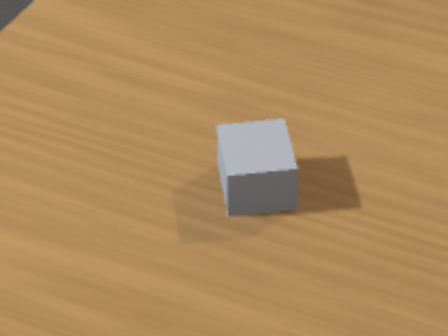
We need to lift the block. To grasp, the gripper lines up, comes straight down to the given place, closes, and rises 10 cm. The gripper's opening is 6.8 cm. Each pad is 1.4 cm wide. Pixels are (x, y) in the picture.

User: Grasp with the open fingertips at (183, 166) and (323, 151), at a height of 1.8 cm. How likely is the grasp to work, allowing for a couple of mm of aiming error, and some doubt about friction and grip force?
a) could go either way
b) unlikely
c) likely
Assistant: c
